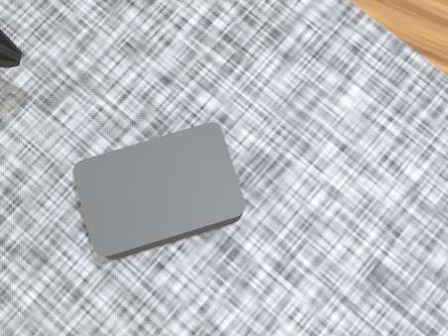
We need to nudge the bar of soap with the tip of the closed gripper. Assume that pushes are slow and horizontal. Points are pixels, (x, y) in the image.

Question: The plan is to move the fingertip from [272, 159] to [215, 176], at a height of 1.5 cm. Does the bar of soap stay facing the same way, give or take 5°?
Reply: Yes
